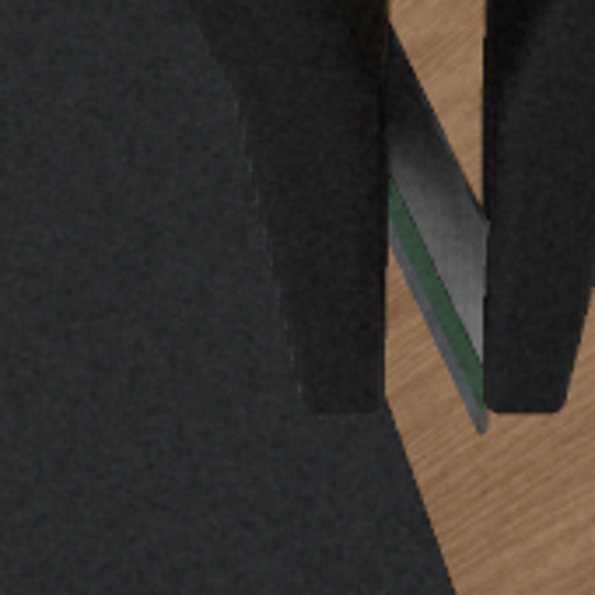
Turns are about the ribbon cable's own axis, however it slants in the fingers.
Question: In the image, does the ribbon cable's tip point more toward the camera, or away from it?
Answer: Away
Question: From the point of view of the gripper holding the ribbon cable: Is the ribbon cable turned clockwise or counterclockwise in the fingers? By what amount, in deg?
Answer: 24° counterclockwise
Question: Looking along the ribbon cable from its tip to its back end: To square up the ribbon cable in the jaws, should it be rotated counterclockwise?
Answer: Yes
